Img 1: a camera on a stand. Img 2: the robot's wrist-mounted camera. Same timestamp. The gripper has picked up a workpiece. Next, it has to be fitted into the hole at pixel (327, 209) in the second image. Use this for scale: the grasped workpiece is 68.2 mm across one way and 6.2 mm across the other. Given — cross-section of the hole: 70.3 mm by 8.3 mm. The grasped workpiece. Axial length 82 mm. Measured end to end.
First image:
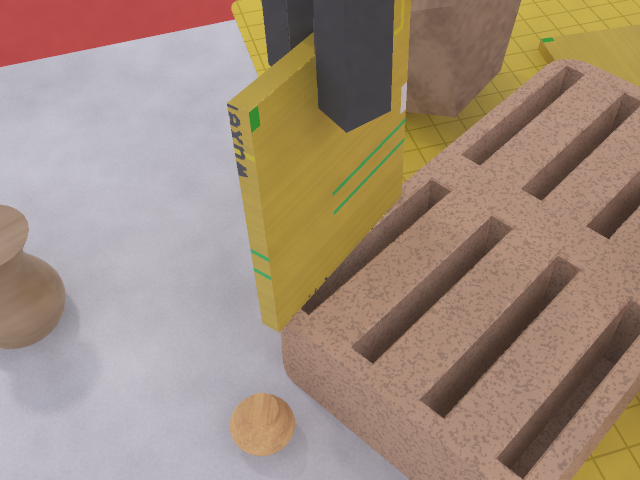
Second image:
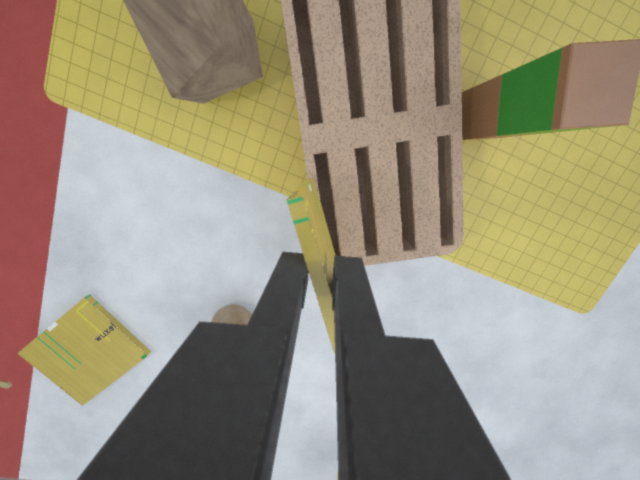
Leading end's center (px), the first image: (336, 255)
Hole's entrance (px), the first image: (374, 240)
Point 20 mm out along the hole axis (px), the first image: (377, 197)
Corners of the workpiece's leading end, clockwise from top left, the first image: (386, 189), (401, 196), (278, 333), (262, 323)
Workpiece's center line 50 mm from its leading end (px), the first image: (331, 134)
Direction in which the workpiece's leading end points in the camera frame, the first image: [0.04, 0.67, 0.74]
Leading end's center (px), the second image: (323, 230)
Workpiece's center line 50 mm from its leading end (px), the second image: (321, 254)
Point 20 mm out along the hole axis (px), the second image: (328, 215)
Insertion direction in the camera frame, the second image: [-0.02, -0.27, 0.96]
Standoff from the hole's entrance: 0.3 mm
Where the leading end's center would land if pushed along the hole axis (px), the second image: (323, 230)
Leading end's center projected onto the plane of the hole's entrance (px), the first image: (336, 256)
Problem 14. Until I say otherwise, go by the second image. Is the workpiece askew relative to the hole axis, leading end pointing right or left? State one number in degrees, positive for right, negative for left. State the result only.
+2
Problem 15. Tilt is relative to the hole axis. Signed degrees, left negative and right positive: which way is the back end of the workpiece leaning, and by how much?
-2°
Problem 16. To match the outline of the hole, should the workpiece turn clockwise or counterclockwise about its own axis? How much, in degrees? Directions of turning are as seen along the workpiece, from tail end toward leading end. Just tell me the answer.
Clockwise, 8°
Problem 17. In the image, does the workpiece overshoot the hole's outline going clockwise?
No.
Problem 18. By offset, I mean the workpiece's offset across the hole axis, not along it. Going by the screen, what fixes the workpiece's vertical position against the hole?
Bring it higher
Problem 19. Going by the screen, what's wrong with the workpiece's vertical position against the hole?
It's low
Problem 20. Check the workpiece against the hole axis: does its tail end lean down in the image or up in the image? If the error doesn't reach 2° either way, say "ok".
ok
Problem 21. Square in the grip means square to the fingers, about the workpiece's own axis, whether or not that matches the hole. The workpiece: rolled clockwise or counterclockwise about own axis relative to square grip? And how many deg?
Counterclockwise, 20°
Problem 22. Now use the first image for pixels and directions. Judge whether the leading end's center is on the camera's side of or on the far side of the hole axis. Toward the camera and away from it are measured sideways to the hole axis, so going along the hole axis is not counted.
Camera's side
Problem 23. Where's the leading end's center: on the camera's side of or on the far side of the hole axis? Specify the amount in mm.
Camera's side, 7.0 mm
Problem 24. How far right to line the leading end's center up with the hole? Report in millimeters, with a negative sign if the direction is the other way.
+12.0
